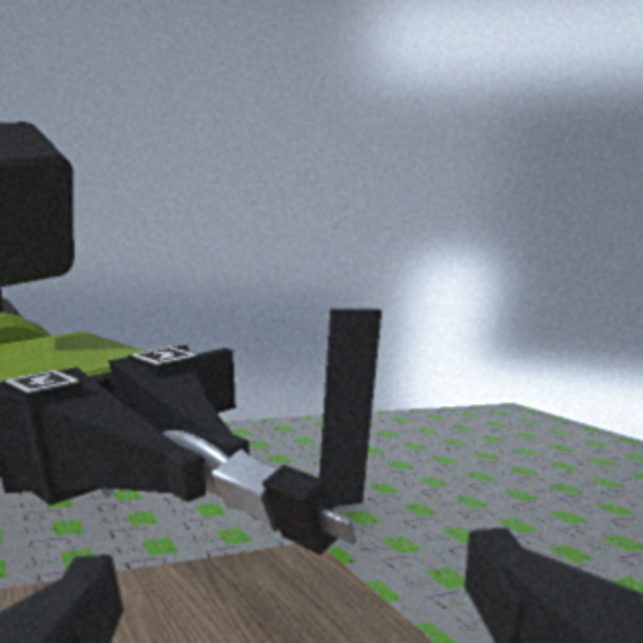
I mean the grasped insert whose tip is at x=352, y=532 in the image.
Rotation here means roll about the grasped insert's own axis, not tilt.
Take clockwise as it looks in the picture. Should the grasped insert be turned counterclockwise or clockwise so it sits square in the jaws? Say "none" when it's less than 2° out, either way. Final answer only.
Clockwise
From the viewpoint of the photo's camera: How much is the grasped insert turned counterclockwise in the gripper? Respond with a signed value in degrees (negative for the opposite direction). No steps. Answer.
19
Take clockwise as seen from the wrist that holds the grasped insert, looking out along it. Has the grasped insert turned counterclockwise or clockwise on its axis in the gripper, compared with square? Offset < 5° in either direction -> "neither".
Clockwise
